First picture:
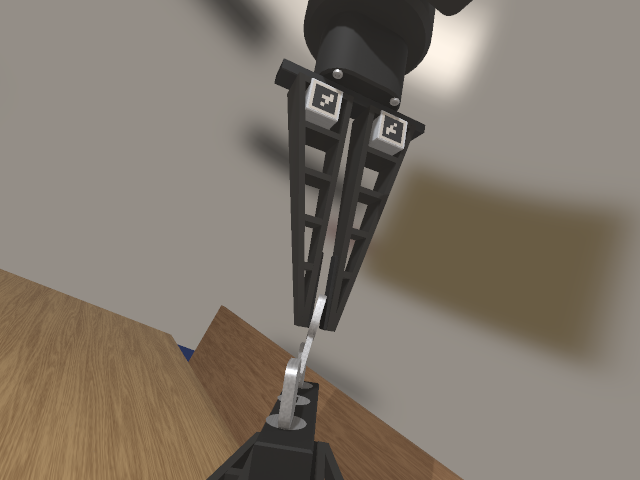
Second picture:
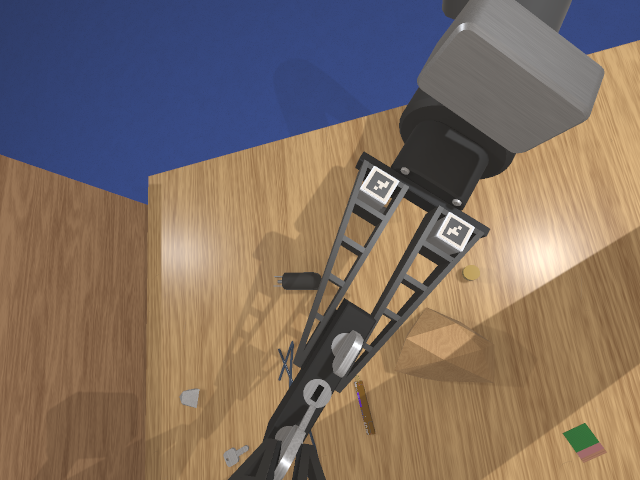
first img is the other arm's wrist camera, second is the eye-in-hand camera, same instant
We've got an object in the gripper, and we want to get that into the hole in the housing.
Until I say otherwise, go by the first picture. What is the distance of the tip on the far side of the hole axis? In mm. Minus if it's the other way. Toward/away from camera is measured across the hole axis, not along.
4.8

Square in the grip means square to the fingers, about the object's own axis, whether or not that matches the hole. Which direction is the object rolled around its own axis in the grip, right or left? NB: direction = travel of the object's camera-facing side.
Left

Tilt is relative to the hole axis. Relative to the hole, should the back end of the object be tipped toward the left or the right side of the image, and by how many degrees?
Toward the left side, 10 degrees

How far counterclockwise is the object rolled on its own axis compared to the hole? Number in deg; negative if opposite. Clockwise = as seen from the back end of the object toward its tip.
3

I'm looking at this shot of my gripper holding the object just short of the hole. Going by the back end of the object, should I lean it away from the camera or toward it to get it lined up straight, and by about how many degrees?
Toward the camera, 22°

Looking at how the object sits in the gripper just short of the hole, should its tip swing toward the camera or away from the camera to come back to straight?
Its tip should swing 22° away from the camera.

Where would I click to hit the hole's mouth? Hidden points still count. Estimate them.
(293, 399)

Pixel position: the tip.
(296, 381)

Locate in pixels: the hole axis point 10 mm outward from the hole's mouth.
(297, 373)

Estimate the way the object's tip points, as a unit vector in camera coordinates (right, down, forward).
[-0.28, 0.79, -0.55]

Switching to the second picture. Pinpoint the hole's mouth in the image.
(317, 393)

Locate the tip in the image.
(312, 407)

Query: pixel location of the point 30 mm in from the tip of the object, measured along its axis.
(284, 461)

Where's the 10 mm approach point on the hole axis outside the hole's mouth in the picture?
(317, 402)

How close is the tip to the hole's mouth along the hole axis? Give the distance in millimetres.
5.8 mm

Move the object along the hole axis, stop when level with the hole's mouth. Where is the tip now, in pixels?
(312, 402)

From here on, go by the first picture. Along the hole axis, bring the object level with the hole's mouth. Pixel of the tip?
(294, 396)

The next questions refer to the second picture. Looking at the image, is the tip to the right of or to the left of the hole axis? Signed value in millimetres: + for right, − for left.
-2.4

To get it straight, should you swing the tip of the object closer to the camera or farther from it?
farther

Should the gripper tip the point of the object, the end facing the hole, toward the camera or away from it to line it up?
Away from it
